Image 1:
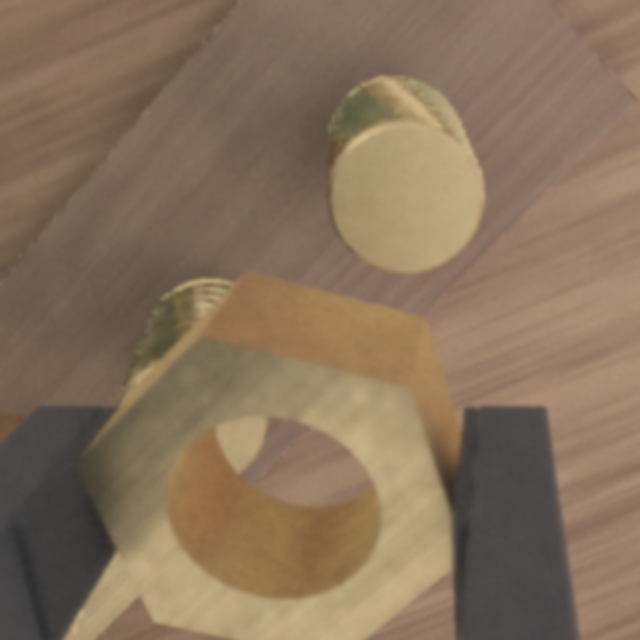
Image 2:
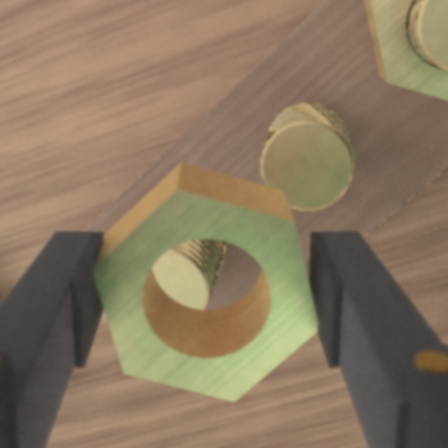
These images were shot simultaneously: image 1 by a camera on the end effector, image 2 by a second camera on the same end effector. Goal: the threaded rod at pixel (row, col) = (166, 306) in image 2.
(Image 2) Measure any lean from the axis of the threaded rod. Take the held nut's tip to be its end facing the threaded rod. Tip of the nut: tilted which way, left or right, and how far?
8.6° to the left
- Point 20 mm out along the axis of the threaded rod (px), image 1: (170, 496)
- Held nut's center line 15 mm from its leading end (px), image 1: (284, 487)
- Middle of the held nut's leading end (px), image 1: (308, 427)
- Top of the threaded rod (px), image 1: (189, 427)
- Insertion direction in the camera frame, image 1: [-0.15, -0.46, 0.87]

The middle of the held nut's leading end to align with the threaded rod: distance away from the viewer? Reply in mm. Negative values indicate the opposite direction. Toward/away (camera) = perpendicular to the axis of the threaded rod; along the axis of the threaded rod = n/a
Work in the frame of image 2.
-19

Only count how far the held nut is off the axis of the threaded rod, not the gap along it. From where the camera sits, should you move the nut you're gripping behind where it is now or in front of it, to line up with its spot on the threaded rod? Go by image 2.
In front
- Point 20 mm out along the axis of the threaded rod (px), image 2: (306, 186)
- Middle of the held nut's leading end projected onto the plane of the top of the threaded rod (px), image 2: (223, 218)
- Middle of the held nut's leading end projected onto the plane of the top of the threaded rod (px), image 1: (314, 336)
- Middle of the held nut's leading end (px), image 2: (206, 258)

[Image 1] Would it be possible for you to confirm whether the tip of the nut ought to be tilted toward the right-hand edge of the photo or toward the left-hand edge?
It ought to be tilted toward the left-hand edge.

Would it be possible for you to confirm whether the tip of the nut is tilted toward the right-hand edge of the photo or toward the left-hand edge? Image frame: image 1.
It is tilted toward the right-hand edge.
